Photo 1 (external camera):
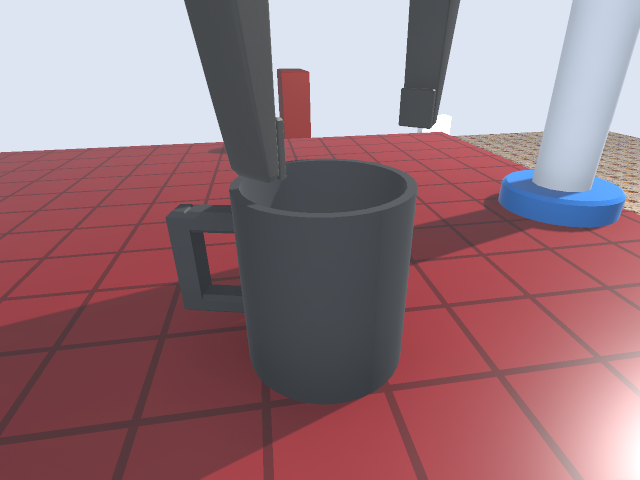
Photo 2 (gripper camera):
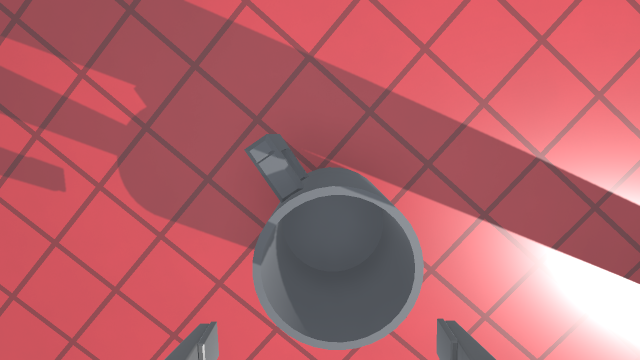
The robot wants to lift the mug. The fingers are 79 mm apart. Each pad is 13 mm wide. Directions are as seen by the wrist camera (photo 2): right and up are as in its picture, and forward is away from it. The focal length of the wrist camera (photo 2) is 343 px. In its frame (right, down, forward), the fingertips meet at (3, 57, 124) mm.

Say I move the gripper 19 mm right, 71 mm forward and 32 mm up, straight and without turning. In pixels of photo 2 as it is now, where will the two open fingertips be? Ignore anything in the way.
(289, 225) and (428, 223)

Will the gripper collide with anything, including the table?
Yes
